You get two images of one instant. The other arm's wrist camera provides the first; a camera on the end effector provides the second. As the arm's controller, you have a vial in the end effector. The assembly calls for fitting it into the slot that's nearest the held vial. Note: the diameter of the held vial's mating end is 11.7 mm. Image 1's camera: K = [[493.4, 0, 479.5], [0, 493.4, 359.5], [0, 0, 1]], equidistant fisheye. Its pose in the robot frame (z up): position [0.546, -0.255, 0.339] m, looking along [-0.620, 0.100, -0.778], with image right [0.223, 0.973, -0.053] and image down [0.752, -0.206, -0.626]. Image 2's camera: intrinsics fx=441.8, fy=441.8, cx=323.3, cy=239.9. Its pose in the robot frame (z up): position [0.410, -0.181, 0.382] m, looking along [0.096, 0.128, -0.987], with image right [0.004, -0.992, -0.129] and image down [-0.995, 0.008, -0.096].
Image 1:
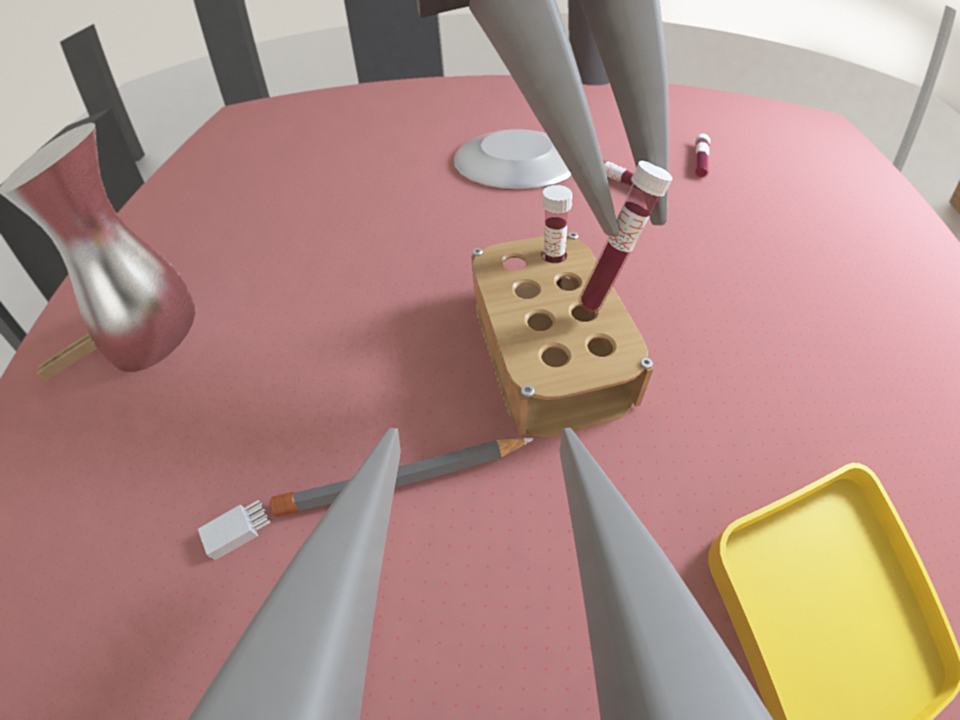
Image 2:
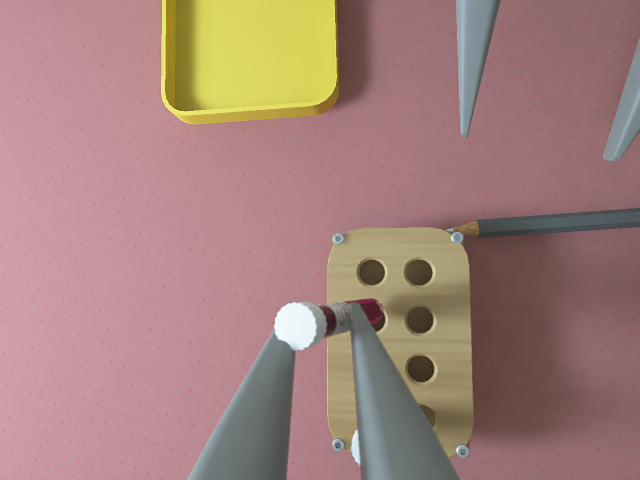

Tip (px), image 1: (589, 304)
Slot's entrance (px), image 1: (583, 311)
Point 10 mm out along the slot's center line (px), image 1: (585, 296)
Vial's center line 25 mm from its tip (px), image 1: (610, 262)
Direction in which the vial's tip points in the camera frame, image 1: [-0.24, 0.67, 0.70]
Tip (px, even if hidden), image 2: (371, 310)
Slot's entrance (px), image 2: (372, 319)
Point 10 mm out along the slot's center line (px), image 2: (371, 321)
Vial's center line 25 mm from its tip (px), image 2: (351, 315)
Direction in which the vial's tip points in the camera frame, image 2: [0.43, 0.08, 0.90]
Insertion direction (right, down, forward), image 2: [0.13, 0.10, 0.99]
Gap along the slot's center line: 9.1 mm
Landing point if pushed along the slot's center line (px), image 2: (372, 309)
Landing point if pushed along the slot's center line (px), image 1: (587, 317)
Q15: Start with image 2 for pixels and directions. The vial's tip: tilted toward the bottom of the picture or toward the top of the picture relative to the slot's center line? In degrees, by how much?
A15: 1° up
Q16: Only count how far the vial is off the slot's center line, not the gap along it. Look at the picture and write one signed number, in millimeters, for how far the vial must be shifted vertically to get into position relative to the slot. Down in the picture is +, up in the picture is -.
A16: +4.7 mm
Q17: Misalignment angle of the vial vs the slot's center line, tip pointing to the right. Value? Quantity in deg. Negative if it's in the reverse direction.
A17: 18
